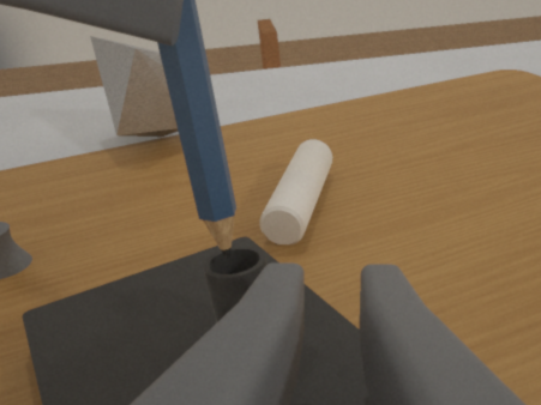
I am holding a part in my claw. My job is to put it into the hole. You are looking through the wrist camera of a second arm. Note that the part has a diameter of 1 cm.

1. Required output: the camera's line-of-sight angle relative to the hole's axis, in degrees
62°
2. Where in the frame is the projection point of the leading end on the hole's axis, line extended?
x=233, y=255
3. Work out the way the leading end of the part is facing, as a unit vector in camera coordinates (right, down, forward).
[0.09, 0.87, 0.49]
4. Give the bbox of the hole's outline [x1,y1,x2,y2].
[208, 249, 259, 274]
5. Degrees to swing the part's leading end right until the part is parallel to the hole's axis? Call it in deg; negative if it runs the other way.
0
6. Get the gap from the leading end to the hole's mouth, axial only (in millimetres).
1.7 mm
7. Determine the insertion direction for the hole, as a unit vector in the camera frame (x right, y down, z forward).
[0.10, 0.87, 0.49]
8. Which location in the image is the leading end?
x=227, y=257
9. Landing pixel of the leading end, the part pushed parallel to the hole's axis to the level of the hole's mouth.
x=228, y=263
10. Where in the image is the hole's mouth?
x=234, y=261
